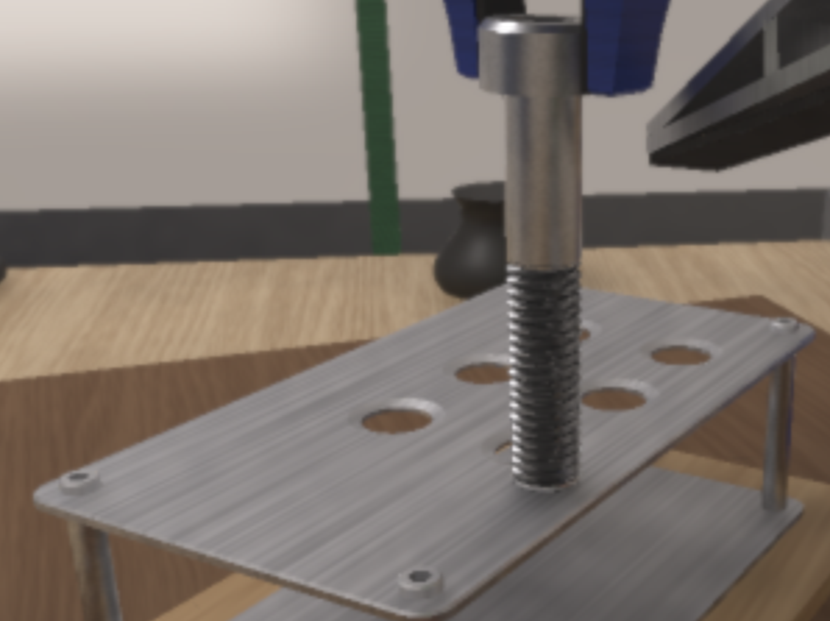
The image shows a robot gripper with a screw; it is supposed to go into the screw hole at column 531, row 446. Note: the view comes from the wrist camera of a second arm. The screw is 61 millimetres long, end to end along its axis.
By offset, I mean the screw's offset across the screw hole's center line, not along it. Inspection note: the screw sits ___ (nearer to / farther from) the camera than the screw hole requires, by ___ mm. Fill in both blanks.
Nearer to, 11.9 mm
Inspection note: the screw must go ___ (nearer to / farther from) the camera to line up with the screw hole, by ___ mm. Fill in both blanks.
Farther from, 11.9 mm
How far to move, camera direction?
11.9 mm away from the camera.
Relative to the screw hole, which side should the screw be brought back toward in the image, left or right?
Left
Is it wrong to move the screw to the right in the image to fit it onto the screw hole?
Yes
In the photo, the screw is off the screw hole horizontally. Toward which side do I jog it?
The left side
